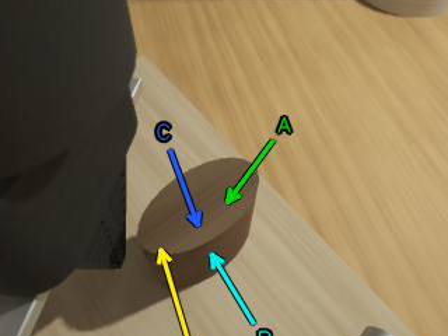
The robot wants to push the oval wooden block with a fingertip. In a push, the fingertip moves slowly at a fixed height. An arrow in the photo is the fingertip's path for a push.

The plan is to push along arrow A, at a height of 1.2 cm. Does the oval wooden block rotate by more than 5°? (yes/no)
no
